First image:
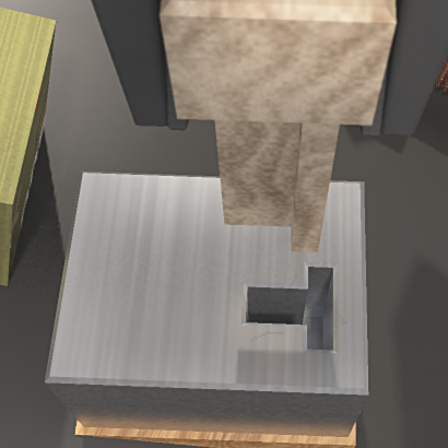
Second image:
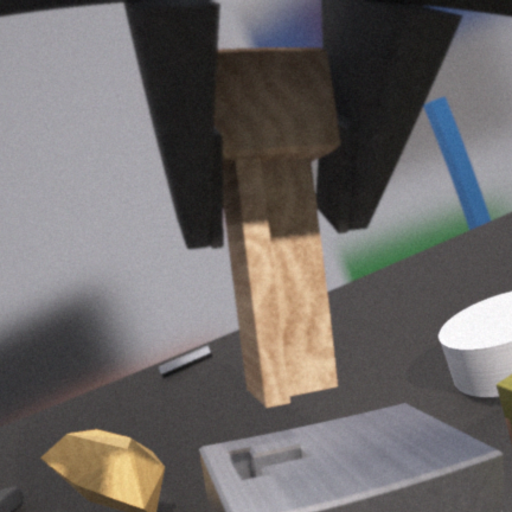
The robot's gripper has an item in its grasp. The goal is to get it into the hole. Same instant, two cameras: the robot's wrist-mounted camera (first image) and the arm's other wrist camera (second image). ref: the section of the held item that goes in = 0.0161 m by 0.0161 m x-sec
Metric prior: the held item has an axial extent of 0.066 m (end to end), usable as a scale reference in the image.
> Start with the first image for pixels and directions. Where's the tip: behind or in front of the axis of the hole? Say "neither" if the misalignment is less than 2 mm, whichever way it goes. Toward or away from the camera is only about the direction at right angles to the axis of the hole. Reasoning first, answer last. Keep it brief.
The first image: tip at (271, 208), hole at (290, 304)
The second image: tip at (294, 390), hole at (271, 457)
Let g be the gap along the axis, d the offset away from the first image's camera, and s the offset to the right in the first image
s ≈ -4.4 mm
In the first image it looks 16.2 mm out along the axis: 0.35 g + 0.94 d + 0.04 s = 16.2
In the second image it looks 12.8 mm out along the axis: 0.92 g - 0.38 d - 0.07 s = 12.8
Solving: g = 18.0 mm, d = 10.7 mm
Final answer: Behind
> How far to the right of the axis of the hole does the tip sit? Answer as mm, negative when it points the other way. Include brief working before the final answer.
Tip at (271, 208), hole at (290, 304)
Gap along the axis ≈ 18.0 mm
Pushed straight in, it lands at (270, 250)
Its miss has a component of 23.2 px to the left
Scale that way ≈ 5.26 px/mm
Offset = 23.2 / 5.26 = 4.4 mm
Final answer: -4.4
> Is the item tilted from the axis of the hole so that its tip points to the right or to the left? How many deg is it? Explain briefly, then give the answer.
Tip at (271, 208)
50 mm back along its center line: (277, 25)
If it were straight, that would be at (278, 17)
The difference has a component of 0.1 px to the right
At about 8.43 px/mm, that's 0.1 / 8.43 = 0.0 mm
Its back end leans asin(0.0 / 50) = 0° that way
Final answer: 0°
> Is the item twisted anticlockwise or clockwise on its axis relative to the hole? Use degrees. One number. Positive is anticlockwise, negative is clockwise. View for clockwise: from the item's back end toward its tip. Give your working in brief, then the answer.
Across its tip, its midline runs from (225, 206) to (318, 209)
Matched to the hole, that would run from (225, 206) to (318, 209)
So it's rolled about 0°
Final answer: 0
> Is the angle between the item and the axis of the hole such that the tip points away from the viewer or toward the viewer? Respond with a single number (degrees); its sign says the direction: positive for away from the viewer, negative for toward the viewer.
1
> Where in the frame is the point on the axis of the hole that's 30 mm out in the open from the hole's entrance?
(297, 236)
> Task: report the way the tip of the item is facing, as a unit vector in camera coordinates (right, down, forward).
[-0.02, 0.44, 0.90]
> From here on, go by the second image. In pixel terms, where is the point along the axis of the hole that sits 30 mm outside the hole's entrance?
(254, 328)
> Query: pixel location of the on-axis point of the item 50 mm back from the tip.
(264, 142)
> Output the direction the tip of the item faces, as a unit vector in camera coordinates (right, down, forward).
[0.12, 0.99, 0.07]
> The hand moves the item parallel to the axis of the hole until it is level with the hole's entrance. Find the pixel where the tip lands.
(303, 471)
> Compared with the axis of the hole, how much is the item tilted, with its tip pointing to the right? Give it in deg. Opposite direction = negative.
0
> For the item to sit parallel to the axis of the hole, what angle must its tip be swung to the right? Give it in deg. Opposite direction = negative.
0
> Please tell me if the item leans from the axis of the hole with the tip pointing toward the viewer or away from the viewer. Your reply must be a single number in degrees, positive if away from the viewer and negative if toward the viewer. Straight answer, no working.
-1
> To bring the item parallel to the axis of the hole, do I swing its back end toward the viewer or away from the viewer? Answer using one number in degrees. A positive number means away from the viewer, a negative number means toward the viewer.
-1
